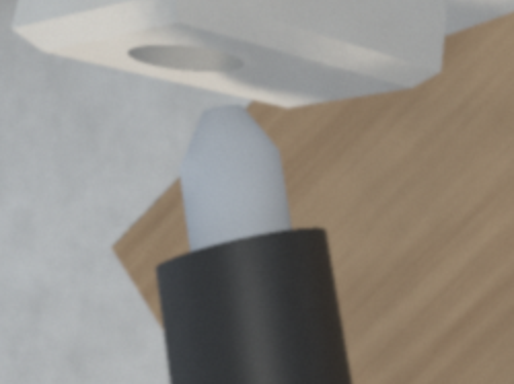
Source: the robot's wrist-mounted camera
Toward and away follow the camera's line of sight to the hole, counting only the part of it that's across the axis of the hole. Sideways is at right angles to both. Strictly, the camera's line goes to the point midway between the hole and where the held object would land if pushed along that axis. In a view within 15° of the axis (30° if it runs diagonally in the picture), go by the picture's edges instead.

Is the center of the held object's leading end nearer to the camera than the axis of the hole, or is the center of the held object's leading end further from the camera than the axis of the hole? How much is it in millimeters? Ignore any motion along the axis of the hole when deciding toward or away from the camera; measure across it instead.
further, 2 mm
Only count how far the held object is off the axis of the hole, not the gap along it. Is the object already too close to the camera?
No
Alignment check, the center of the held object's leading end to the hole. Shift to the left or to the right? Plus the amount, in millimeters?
left, 4 mm
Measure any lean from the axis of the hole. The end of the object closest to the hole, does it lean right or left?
It leans left.
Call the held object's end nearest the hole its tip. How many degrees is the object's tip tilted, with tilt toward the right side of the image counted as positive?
-15°
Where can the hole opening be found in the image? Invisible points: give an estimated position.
(187, 59)
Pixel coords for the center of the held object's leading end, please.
(222, 110)
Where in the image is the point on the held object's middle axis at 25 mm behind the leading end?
(259, 351)
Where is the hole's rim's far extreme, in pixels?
(186, 70)
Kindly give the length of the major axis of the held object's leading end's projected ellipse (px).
41 px
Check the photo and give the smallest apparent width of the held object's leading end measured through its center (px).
9 px
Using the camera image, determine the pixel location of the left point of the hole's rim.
(127, 53)
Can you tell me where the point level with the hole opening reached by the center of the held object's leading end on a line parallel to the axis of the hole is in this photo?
(229, 68)
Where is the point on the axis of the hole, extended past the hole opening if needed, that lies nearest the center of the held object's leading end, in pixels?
(179, 101)
